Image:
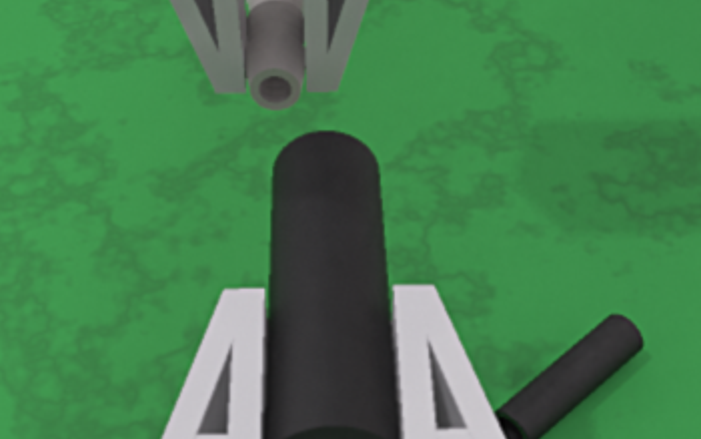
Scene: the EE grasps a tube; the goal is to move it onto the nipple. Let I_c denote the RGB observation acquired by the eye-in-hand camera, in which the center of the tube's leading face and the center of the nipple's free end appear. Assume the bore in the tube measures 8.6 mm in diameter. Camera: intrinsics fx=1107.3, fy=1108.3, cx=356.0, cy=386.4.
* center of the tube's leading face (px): (326,174)
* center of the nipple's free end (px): (275,89)
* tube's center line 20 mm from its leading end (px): (328,290)
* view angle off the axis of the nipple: 38 degrees
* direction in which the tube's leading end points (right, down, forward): [-0.03, -0.73, 0.68]
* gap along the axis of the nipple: 15.2 mm
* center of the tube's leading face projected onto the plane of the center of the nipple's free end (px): (324,90)
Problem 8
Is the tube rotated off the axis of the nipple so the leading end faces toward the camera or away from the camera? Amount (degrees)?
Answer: 6 degrees away
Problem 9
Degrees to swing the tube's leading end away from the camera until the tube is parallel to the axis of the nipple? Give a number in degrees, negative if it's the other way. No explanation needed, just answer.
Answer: -6
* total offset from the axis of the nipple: 6.1 mm
